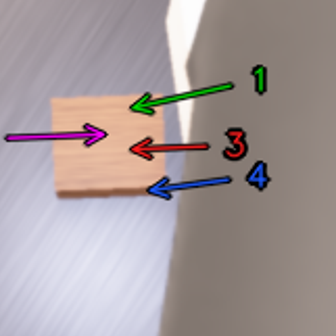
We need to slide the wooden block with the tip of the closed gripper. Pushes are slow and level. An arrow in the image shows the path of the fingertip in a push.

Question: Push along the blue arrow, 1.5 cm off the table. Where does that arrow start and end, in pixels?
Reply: From [228, 179] to [150, 190]

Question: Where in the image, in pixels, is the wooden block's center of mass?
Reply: [108, 148]

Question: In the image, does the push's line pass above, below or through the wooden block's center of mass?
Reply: Below it

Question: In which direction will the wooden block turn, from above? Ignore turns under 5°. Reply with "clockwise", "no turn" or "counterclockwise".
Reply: clockwise
